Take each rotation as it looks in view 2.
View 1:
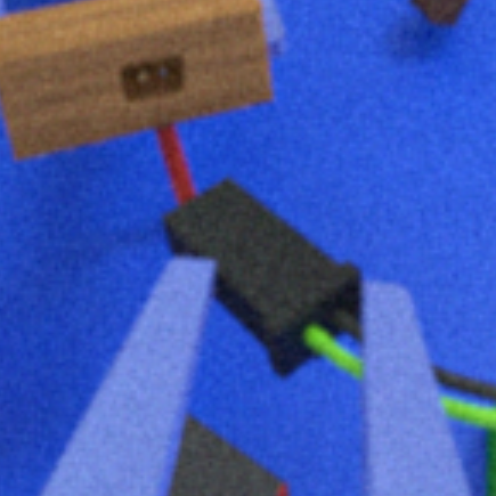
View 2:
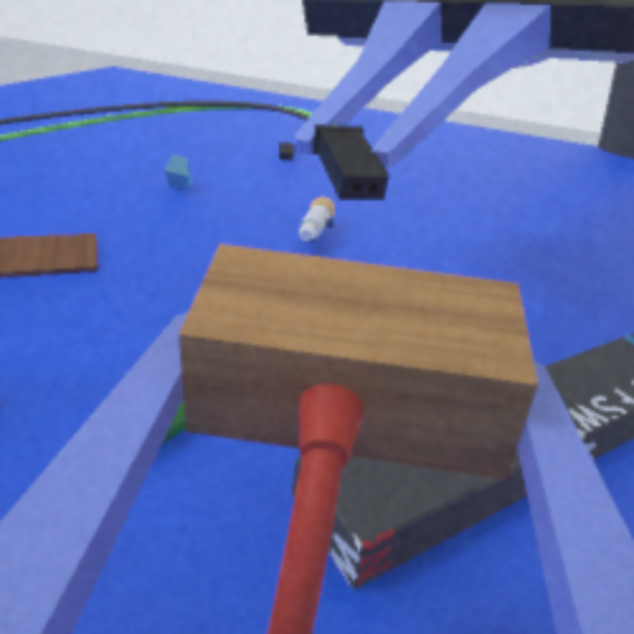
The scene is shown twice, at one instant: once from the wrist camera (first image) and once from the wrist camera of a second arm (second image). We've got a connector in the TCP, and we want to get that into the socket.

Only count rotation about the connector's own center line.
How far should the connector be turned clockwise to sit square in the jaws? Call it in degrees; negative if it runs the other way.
-16
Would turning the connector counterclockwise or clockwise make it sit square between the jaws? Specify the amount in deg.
counterclockwise, 16°
